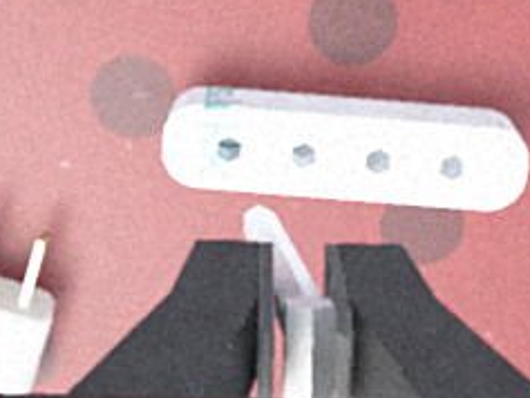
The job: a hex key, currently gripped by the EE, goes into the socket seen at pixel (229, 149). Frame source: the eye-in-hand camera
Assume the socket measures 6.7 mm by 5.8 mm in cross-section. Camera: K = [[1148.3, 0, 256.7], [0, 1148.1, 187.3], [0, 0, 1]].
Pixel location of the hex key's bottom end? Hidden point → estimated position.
[258, 222]
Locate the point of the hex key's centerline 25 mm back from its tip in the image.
[269, 245]
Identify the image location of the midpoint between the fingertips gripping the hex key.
[297, 281]
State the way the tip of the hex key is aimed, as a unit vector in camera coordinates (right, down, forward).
[-0.07, -0.12, 0.99]
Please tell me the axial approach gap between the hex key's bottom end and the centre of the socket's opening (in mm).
29
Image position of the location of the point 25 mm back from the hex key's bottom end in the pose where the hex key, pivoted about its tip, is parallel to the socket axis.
[255, 282]
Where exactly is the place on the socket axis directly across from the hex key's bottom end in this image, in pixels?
[221, 202]
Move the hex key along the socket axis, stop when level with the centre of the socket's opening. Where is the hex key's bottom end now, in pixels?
[262, 167]
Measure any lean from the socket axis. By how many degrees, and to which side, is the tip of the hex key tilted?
4° to the left
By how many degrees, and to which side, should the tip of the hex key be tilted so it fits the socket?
4° to the right
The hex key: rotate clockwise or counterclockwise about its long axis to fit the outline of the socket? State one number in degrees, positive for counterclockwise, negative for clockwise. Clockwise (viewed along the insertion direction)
-3
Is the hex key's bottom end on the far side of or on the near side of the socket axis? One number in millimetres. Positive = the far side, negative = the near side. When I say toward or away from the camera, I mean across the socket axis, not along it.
3
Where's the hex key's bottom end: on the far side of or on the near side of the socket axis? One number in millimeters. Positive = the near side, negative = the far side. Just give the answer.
-3
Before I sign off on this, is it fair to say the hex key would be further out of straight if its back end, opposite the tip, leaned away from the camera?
No
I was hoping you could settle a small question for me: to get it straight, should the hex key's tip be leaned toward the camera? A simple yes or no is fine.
Yes
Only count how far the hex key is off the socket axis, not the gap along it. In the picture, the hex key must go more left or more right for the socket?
More left
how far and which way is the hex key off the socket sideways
7 mm right
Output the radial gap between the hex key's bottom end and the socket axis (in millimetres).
8
